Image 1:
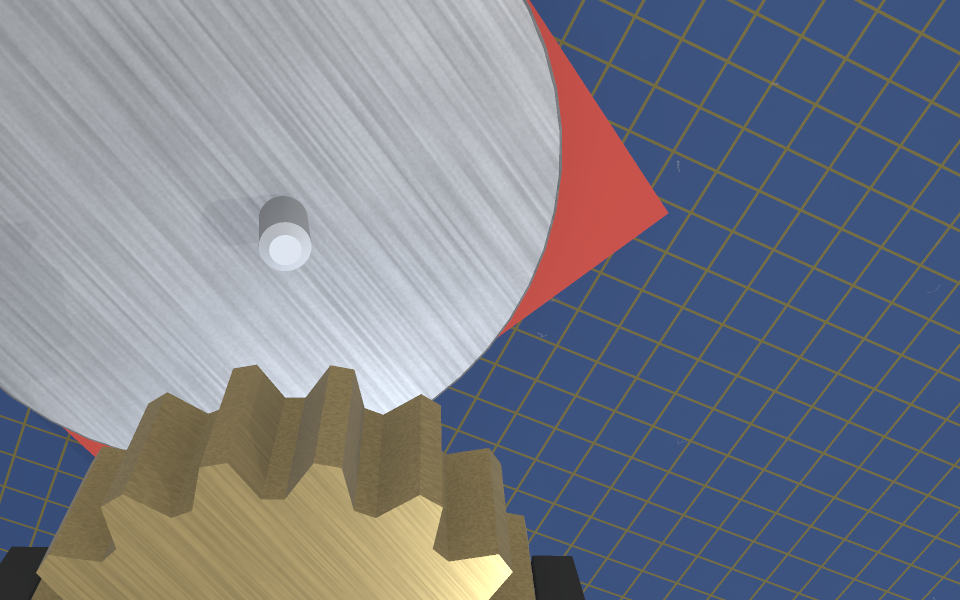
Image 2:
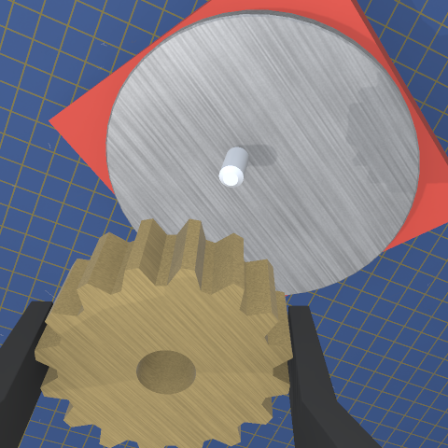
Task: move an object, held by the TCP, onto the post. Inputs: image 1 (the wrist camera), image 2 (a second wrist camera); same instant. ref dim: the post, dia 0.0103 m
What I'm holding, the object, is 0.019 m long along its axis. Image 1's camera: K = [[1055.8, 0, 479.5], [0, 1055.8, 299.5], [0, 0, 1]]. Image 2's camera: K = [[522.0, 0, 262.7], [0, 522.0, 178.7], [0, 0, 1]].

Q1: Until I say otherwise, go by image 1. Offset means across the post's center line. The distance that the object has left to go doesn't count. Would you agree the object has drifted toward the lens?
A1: No

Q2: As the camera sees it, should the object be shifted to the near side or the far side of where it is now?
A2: the near side

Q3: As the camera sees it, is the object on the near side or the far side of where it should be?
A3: the far side

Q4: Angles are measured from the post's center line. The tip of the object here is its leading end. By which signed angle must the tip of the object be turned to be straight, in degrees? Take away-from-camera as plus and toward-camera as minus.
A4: +3°

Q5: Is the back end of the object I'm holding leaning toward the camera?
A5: No.

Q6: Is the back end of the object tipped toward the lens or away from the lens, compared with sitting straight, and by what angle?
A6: Away from the lens, 3°

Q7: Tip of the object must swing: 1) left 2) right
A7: 1

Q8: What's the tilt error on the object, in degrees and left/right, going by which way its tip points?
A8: 8° right
